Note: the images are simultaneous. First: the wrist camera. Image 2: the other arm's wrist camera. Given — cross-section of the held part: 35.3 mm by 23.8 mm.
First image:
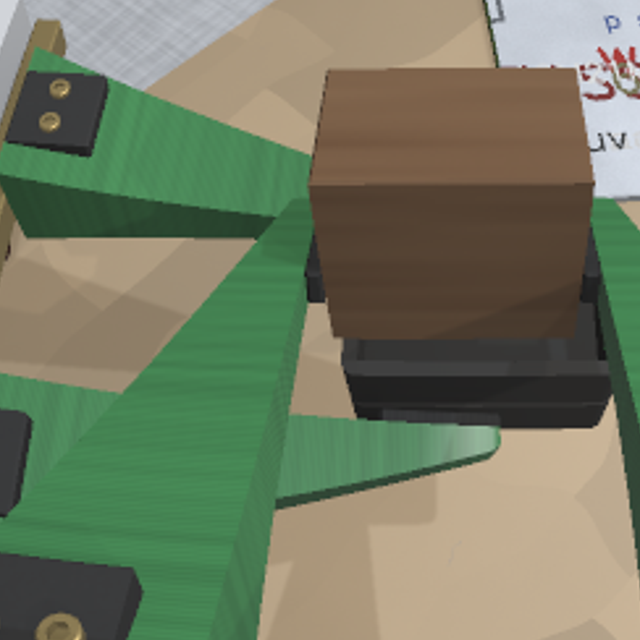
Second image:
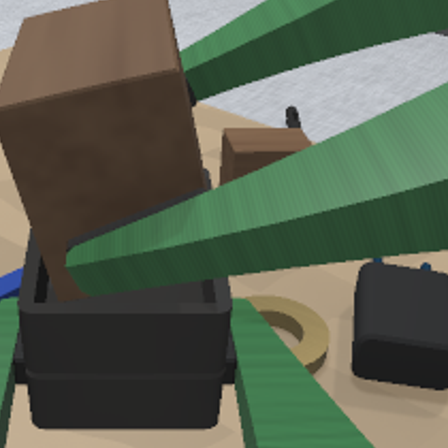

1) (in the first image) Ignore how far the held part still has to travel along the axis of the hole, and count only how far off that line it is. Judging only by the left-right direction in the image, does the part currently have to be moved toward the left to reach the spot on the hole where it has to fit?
No

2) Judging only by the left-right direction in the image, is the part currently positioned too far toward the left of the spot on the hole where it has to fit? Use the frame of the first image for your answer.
Yes

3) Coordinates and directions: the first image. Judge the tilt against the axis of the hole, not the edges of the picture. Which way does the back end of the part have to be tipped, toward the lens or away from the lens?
Toward the lens

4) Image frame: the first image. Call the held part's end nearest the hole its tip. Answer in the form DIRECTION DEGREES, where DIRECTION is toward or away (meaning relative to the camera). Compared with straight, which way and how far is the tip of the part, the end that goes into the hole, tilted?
toward 13

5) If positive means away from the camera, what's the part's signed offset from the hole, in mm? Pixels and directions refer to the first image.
-2.2 mm

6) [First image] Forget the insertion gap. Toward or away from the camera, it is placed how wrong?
Too much toward the camera
